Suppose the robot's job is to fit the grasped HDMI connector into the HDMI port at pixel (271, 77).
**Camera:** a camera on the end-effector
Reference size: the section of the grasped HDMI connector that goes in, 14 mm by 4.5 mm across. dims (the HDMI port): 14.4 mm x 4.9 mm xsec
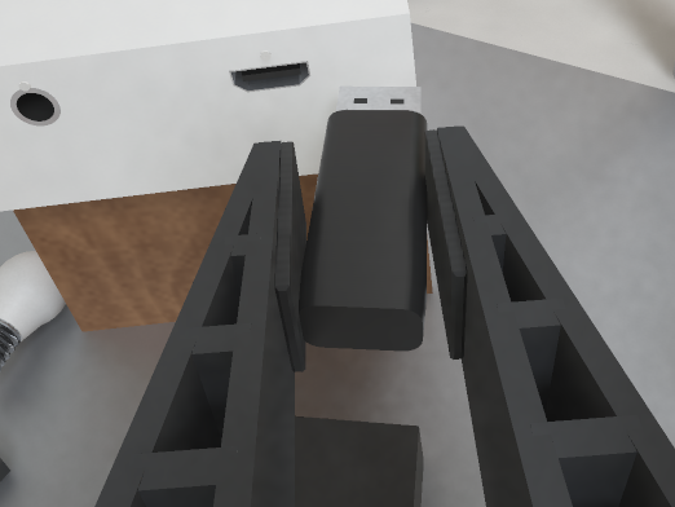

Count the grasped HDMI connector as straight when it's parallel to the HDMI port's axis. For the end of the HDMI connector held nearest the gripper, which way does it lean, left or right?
left
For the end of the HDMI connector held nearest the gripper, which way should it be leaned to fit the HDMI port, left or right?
right
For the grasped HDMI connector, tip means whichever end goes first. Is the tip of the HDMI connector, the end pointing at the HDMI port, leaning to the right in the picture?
Yes
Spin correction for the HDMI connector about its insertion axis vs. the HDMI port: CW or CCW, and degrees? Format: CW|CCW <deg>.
CCW 4
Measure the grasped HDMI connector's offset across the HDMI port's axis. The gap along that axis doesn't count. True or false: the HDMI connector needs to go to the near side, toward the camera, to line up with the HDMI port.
False
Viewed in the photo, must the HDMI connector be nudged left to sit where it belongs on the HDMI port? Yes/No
Yes
